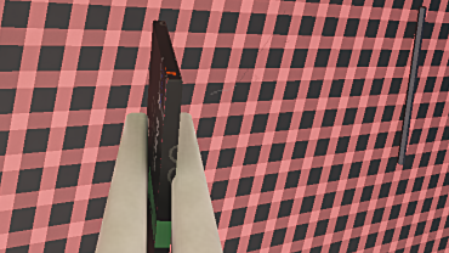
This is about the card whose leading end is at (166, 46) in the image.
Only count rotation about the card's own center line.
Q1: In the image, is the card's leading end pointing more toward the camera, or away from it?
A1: Toward
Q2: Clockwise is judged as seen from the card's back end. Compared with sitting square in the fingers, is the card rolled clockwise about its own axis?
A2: Yes
